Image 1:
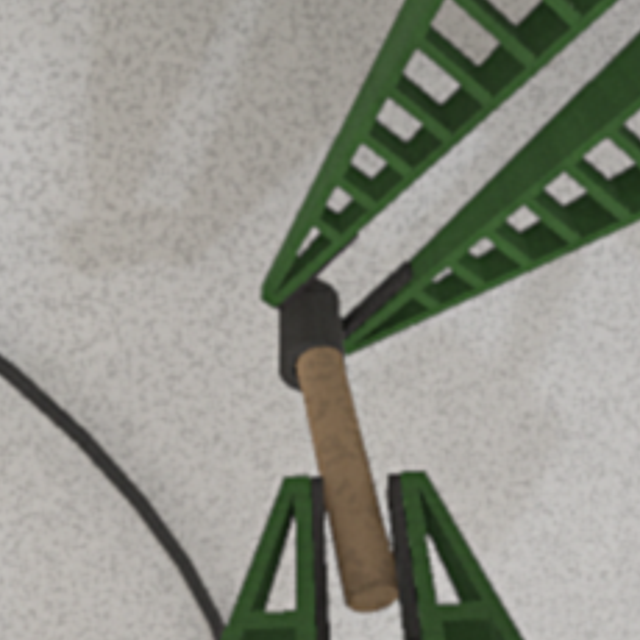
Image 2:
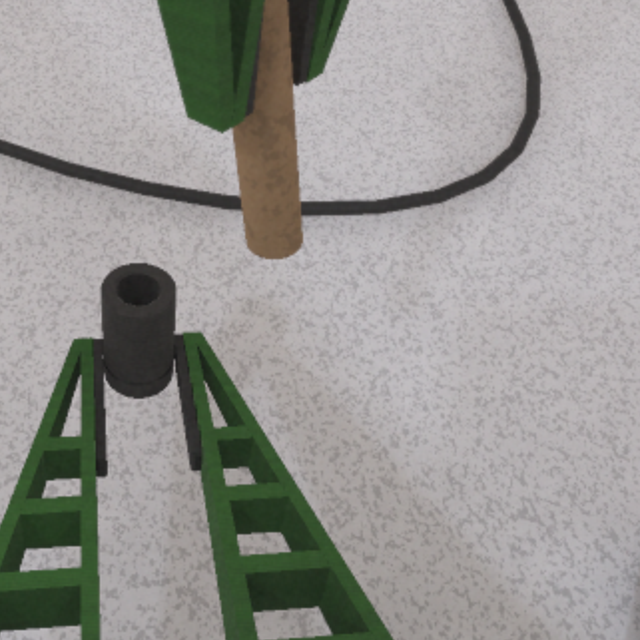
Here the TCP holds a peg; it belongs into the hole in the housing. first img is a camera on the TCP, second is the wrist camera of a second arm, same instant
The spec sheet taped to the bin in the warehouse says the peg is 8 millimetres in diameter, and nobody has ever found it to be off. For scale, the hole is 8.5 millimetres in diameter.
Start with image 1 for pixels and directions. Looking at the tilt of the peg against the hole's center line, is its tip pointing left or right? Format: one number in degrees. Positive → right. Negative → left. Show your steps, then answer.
Tip at [319, 361]
30 mm back along its center line: [354, 515]
If it were straight, that would be at [326, 503]
The difference has a component of 27.8 px right
At about 6.92 px/mm, that's 27.8 / 6.92 = 4.0 mm
Its tail end leans asin(4.0 / 30) = 8° that way, so its tip points left
So: -8
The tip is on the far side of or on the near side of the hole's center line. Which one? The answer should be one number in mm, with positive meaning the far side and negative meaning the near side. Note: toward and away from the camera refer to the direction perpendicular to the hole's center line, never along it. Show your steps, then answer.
Image 1: tip at [319, 361], hole at [311, 369]
Image 2: tip at [274, 242], hole at [138, 287]
Let g be the gap along the axis, d the offset away from image 1's camera, and s the offset to the right in image 1
s ≈ 1.5 mm
In image 1 it looks -1.4 mm out along the axis: 0.68 g + 0.74 d = -1.4
In image 2 it looks 19.5 mm across the axis (right is positive): -0.73 d - 0.68 s = 19.5
Solving: g = 28.5 mm, d = -28.1 mm
So: -28.1
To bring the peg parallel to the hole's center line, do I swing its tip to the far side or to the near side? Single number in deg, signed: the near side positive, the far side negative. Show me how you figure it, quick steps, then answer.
Tip at [319, 361]
30 mm back along its center line: [354, 515]
If it were straight, that would be at [326, 503]
The difference has a component of 16.2 px to the far side
At about 4.64 px/mm, that's 16.2 / 4.64 = 3.5 mm
Its tail end leans asin(3.5 / 30) = 7° that way, so its tip points to the near side
So: -7
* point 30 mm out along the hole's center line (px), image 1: [316, 481]
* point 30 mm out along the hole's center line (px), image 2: [138, 156]
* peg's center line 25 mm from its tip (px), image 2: [260, 91]
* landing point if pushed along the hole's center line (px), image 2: [256, 375]
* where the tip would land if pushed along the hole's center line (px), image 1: [314, 263]
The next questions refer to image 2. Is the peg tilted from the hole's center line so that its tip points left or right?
right
